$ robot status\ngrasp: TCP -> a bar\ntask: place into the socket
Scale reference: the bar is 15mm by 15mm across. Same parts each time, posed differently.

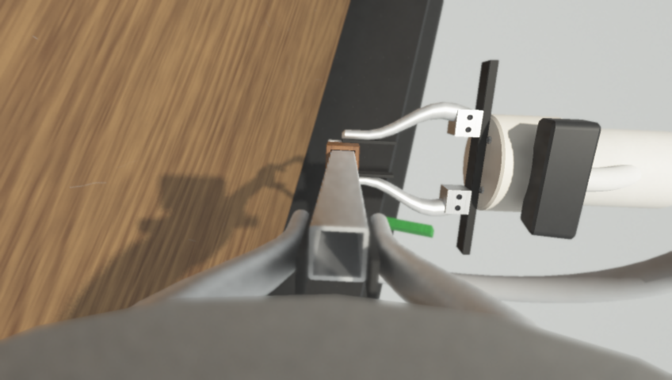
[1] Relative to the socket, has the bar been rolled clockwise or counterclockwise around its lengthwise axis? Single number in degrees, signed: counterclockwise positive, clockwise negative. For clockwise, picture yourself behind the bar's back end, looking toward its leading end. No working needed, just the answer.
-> 0.0

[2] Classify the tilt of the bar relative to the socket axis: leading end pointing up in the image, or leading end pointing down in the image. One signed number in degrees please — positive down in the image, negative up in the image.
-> 0.0
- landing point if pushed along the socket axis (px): (342, 162)

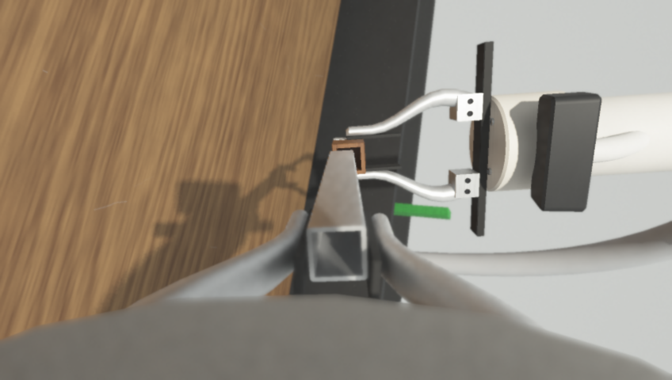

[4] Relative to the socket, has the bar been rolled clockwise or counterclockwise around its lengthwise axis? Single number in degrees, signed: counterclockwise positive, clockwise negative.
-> -1.0

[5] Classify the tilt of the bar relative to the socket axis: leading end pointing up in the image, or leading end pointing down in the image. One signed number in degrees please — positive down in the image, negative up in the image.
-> 1.5
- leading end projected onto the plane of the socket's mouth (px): (342, 160)

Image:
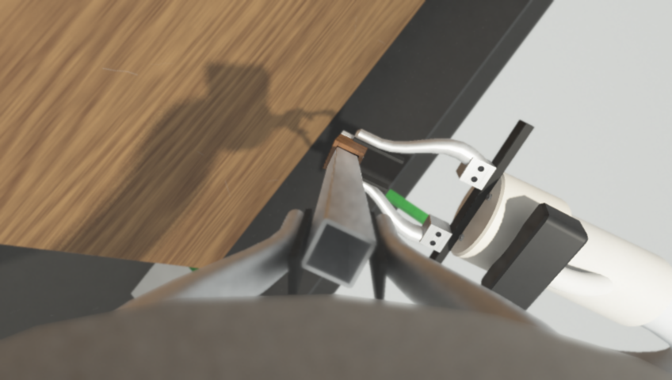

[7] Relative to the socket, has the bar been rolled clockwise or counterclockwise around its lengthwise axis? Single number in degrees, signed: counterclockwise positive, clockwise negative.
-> -1.9

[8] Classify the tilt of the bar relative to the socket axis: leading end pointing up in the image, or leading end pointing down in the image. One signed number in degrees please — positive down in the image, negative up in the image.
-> 6.1
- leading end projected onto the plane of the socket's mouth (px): (343, 160)

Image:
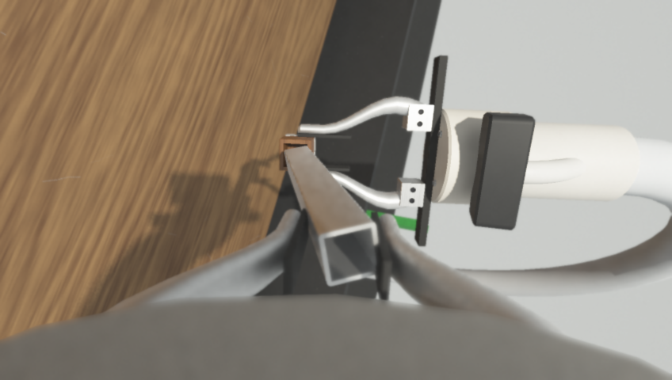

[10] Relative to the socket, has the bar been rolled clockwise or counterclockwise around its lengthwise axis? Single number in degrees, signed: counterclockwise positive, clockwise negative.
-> 11.4

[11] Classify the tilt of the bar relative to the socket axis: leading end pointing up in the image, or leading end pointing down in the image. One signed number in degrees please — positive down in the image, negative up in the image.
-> -0.5
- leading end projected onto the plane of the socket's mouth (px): (299, 157)
